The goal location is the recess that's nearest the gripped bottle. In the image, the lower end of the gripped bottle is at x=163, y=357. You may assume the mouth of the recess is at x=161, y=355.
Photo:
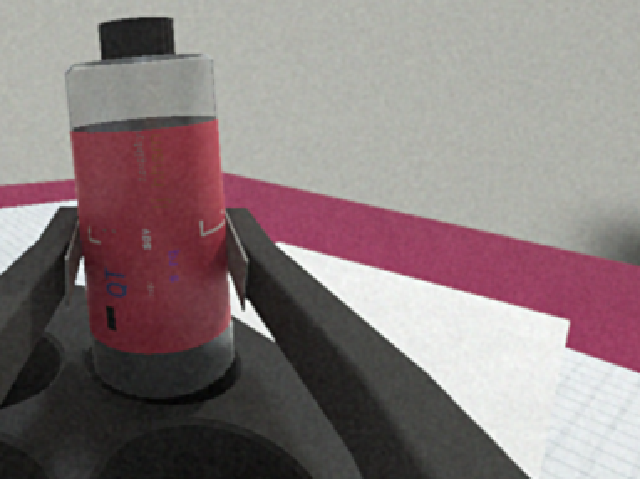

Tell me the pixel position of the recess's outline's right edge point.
x=237, y=361

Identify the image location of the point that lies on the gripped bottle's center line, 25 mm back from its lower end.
x=157, y=288

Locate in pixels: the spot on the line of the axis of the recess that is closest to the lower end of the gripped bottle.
x=162, y=344

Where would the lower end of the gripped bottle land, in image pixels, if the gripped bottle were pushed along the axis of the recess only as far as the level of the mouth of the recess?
x=163, y=369

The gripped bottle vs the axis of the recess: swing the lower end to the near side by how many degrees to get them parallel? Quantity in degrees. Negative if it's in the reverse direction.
1

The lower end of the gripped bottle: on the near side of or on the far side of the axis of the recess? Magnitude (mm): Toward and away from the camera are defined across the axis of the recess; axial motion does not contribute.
Near side, 9.0 mm

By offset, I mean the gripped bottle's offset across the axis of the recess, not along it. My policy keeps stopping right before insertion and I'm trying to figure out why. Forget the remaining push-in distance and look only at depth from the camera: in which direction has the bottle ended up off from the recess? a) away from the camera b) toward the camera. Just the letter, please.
b
